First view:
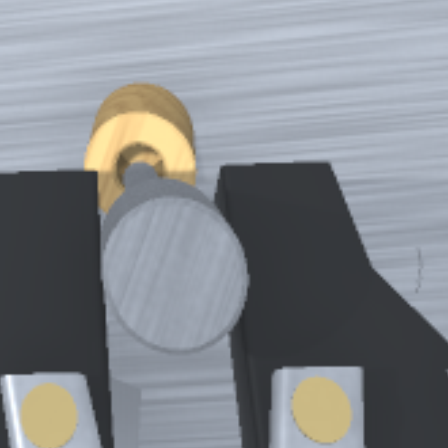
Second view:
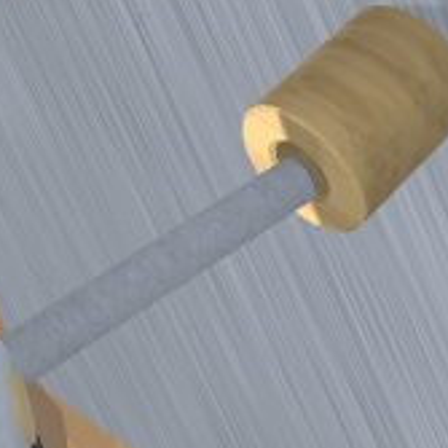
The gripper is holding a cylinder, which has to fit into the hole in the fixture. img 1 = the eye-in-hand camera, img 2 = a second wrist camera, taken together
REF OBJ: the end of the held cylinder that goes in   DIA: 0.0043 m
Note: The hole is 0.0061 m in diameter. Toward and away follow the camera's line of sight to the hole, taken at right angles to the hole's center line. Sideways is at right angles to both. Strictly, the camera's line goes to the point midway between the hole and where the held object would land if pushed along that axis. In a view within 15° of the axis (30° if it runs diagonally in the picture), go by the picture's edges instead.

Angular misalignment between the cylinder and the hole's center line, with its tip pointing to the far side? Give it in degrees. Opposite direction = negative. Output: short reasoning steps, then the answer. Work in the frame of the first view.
Tip at (140, 179)
50 mm back along its center line: (169, 260)
If it were straight, that would be at (123, 352)
The difference has a component of 95.6 px to the near side
At about 12.38 px/mm, that's 95.6 / 12.38 = 7.7 mm
Its back end leans asin(7.7 / 50) = 9° that way, so its tip points to the far side
Answer: 9
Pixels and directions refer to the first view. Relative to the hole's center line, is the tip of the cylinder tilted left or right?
Left
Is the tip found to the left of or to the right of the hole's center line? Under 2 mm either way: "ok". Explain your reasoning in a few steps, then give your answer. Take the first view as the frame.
Tip at (140, 179), hole at (139, 170)
Gap along the axis ≈ 0.4 mm
Pushed straight in, it lands at (140, 178)
Its miss has a component of 1.5 px right
Scale that way ≈ 8.1 px/mm
Offset = 1.5 / 8.1 = 0.2 mm
Answer: ok
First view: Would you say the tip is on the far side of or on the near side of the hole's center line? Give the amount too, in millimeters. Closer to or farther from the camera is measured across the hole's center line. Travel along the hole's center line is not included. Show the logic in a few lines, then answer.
The first view: tip at (140, 179), hole at (139, 170)
The second view: tip at (303, 176), hole at (298, 170)
Let g be the gap along the axis, d the offset away from the first view's camera, and s the offset to the right in the first view
s ≈ 0.2 mm
In the first view it looks 1.0 mm out along the axis: 0.27 g + 0.96 d = 1.0
In the second view it looks 0.0 mm out along the axis: 0.87 g - 0.3 d - 0.39 s = 0.0
Solving: g = 0.4 mm, d = 0.9 mm
Answer: Far side, 0.9 mm
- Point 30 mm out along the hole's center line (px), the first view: (131, 254)
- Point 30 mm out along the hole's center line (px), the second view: (72, 386)
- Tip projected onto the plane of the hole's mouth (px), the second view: (306, 173)
